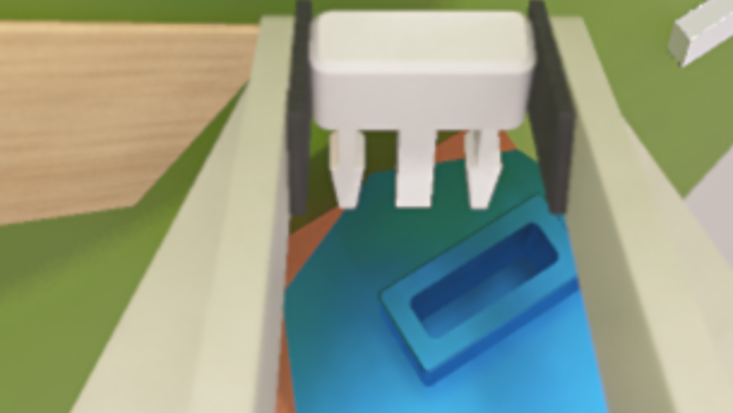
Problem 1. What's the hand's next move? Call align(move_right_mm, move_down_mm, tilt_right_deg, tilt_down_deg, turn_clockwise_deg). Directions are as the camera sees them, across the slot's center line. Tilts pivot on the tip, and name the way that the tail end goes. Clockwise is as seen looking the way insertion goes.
align(10.7, 8.1, -3, 13, -31)
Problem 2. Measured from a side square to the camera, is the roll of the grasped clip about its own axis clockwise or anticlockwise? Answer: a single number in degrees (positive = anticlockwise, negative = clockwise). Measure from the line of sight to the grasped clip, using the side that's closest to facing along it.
5
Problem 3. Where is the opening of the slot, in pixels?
(484, 279)
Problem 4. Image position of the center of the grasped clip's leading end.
(412, 188)
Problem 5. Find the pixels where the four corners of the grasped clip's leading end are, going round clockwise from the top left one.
(339, 168), (484, 168), (487, 208), (339, 208)
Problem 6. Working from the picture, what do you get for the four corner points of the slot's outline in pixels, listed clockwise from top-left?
(406, 300), (534, 219), (562, 258), (432, 342)
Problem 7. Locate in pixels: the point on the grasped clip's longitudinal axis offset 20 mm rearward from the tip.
(417, 108)
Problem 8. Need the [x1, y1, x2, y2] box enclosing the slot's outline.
[406, 219, 562, 342]
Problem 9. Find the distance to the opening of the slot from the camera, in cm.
19.9 cm
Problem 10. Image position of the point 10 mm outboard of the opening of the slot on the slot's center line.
(487, 263)
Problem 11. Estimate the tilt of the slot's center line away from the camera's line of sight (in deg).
14
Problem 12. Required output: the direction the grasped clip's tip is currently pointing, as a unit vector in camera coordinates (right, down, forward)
[0.00, 0.65, 0.76]
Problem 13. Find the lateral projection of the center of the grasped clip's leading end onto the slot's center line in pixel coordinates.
(489, 242)
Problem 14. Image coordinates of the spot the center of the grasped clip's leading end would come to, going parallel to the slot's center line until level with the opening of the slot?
(414, 229)
